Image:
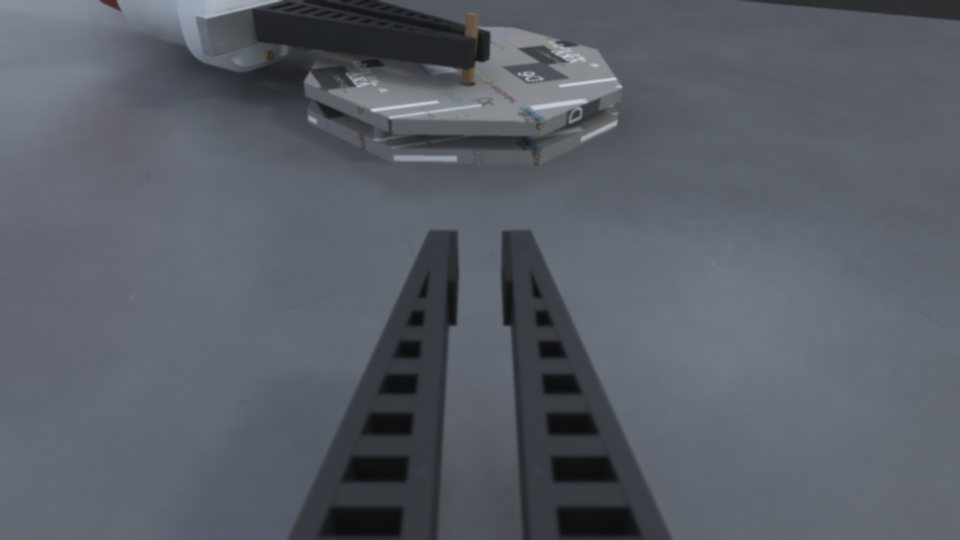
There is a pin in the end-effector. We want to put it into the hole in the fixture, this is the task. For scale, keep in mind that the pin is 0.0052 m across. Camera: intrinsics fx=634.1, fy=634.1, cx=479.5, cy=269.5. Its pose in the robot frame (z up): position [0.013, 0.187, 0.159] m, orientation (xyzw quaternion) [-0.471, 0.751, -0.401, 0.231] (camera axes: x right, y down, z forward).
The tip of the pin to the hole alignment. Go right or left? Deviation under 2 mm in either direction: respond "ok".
ok

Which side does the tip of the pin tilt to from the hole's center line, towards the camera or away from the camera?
towards

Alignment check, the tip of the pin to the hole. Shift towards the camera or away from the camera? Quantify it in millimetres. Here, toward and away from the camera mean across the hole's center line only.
away, 1.3 mm

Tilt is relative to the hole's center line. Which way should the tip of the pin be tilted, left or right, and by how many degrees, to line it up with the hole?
Right, 3 degrees

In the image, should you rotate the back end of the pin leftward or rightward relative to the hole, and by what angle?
Leftward, 3°

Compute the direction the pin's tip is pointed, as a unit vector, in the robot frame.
[-0.07, 0.10, -0.99]

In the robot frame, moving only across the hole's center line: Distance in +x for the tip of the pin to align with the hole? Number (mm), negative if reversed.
1.1

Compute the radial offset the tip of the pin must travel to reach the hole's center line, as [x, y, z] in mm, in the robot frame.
[1.1, -0.6, 0.0]

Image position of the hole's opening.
(467,83)

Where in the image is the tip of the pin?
(467,84)

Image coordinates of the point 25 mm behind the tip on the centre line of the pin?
(472,22)

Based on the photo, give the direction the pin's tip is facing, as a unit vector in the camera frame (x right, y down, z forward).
[-0.09, 0.88, 0.47]

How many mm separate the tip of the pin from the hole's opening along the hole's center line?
0.2 mm

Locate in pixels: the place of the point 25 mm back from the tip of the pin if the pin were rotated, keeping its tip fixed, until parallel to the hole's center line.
(468,23)

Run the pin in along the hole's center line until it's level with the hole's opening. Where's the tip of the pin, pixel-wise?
(467,84)
